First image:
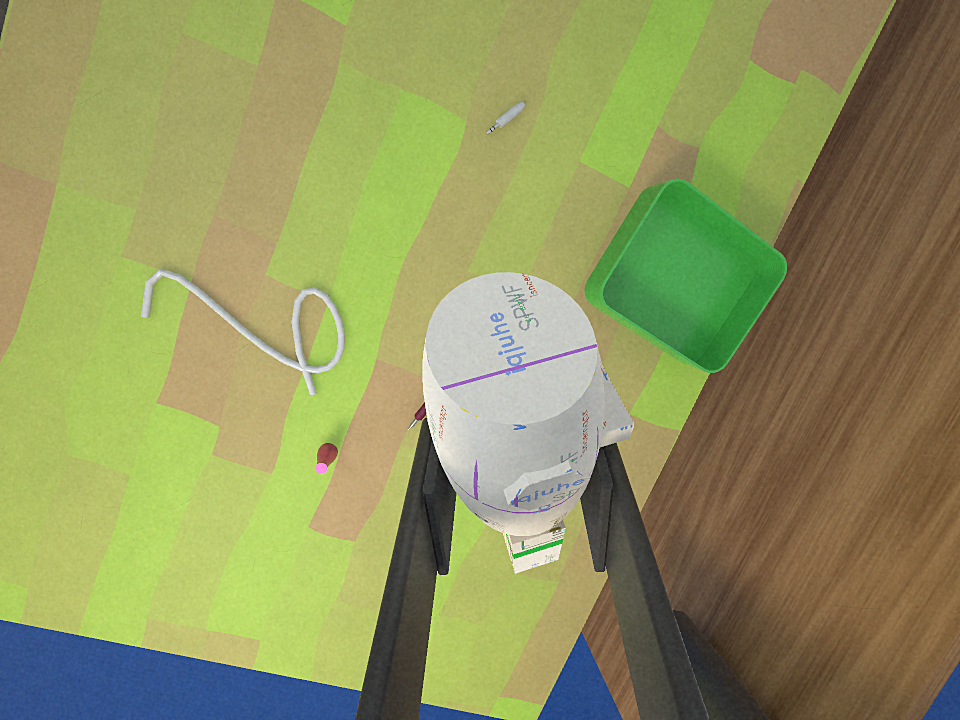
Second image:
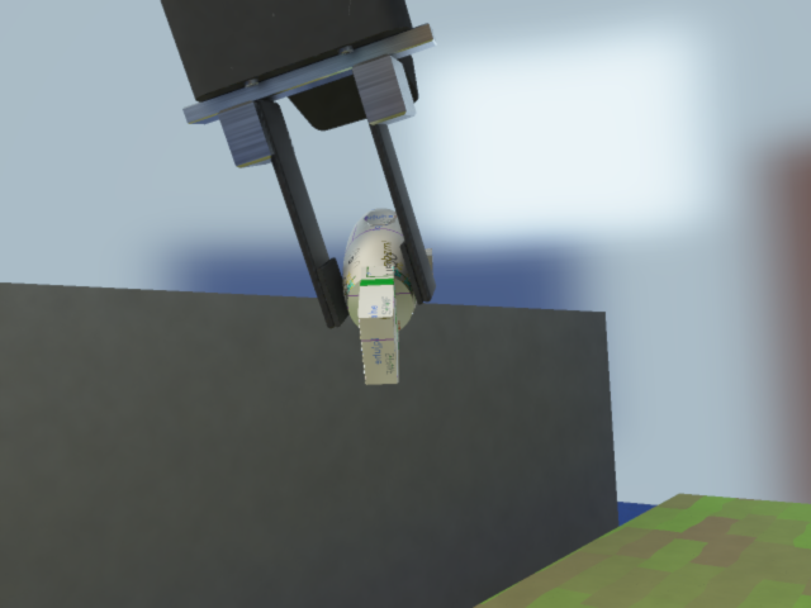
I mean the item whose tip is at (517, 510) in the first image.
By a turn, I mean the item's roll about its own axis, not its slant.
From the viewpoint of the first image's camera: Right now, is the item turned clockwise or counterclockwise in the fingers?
Counterclockwise
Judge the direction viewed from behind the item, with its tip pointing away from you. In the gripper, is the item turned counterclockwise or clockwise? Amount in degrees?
16 deg counterclockwise
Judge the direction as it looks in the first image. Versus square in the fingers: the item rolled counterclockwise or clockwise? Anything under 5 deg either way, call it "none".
Counterclockwise
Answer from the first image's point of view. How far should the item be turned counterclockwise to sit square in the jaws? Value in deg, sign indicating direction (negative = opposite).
-16
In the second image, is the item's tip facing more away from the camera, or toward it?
Toward
